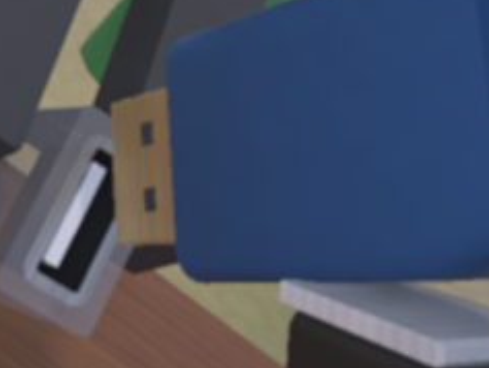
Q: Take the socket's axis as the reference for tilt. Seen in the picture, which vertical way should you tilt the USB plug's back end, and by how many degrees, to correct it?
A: Down, 8°
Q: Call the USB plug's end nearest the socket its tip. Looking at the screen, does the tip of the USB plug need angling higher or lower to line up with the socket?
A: Higher
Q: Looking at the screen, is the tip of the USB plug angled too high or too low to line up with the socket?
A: Too low
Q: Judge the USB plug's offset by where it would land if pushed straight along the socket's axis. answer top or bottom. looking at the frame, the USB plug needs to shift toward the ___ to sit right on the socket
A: bottom
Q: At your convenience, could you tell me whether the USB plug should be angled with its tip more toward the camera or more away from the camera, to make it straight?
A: Away
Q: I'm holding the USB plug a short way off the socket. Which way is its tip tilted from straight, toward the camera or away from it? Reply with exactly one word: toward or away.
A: toward
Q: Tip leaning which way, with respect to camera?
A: Toward the camera.
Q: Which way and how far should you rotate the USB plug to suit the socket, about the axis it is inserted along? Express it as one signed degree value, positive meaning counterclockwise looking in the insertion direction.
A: -28°
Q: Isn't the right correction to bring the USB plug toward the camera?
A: Yes
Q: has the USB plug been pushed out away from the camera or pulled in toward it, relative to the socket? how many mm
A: pushed out away from the camera, 2.0 mm
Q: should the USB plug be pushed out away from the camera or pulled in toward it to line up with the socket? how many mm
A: pulled in toward the camera, 2.0 mm
